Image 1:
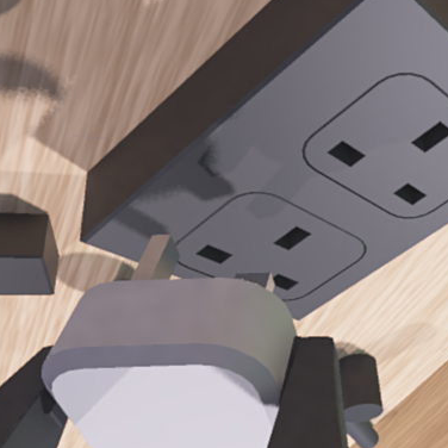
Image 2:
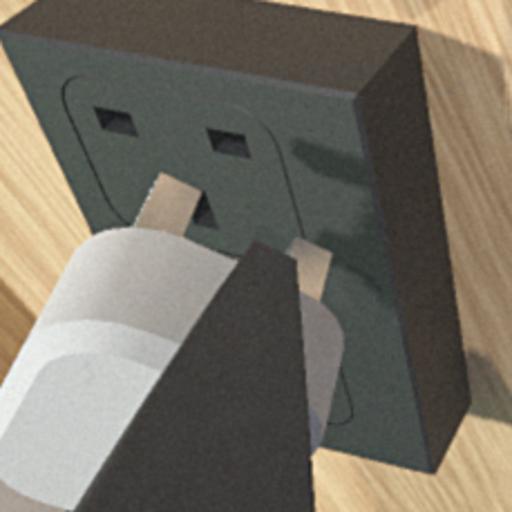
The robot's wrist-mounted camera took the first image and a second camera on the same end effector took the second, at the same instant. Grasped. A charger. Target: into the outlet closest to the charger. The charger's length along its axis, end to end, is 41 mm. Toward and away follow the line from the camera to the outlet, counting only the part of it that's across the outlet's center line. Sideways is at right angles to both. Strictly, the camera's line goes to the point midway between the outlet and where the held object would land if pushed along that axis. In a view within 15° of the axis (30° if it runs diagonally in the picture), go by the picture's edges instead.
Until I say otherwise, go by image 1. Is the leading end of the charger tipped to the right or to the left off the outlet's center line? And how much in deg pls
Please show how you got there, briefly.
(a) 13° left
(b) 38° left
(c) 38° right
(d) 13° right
Leading end at (223, 278)
30 mm back along its center line: (187, 378)
If it were straight, that would be at (226, 393)
The difference has a component of 36.4 px to the left
At about 5.18 px/mm, that's 36.4 / 5.18 = 7.0 mm
Its rear end leans asin(7.0 / 30) = 13° that way, so its leading end points to the right
Answer: d

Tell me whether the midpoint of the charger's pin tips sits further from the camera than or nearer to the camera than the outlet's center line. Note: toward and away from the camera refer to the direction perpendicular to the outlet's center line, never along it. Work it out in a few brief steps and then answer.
Image 1: leading end at (223, 278), outlet at (273, 252)
Image 2: leading end at (222, 255), outlet at (187, 176)
Let g be the gap along the axis, d the offset away from image 1's camera, and s the offset to the right in image 1
s ≈ -11.9 mm
In image 1 it looks 5.8 mm out along the axis: 0.8 g + 0.6 d + 0.02 s = 5.8
In image 2 it looks 12.3 mm across the axis (right is positive): -0.99 d - 0.1 s = 12.3
Solving: g = 16.0 mm, d = -11.2 mm
Answer: nearer

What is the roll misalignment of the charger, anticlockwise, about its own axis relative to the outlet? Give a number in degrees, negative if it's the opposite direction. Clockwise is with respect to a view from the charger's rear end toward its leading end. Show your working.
Across its leading end, its midline runs from (174, 280) to (273, 277)
Matched to the outlet, that would run from (193, 300) to (255, 255)
So it's rolled about 37° clockwise
Answer: -37

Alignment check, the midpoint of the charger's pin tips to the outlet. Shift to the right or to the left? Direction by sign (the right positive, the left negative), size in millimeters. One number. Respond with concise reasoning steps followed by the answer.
Leading end at (223, 278), outlet at (273, 252)
Gap along the axis ≈ 15.8 mm
Pushed straight in, it lands at (222, 226)
Its miss has a component of 49.3 px to the left
Scale that way ≈ 4.15 px/mm
Offset = 49.3 / 4.15 = 11.9 mm
Answer: 11.9

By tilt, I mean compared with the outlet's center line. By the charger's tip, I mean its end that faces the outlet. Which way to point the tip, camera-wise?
Toward the camera.

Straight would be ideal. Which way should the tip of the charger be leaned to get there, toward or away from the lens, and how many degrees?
Toward the lens, 11°

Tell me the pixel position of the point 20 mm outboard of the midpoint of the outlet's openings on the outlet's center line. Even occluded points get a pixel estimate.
(277, 316)

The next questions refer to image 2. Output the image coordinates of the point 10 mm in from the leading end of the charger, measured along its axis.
(205, 298)

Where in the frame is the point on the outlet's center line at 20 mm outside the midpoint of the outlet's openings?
(118, 248)

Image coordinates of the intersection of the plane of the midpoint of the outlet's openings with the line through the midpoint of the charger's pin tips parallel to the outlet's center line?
(271, 197)

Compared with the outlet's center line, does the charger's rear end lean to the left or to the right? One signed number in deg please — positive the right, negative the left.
13

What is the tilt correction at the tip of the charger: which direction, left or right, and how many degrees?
Right, 13°
